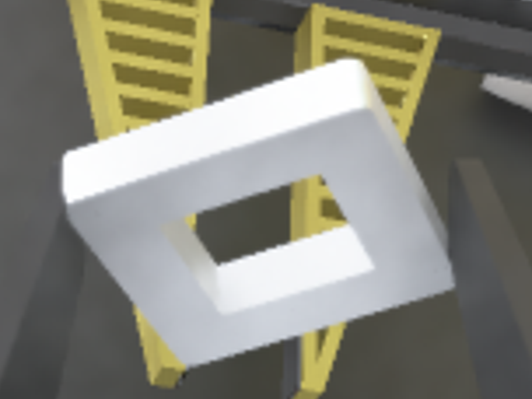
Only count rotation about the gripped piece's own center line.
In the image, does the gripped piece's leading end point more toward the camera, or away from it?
Away
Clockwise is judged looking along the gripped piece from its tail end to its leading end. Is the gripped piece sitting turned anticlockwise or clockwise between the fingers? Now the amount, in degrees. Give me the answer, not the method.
20° anticlockwise
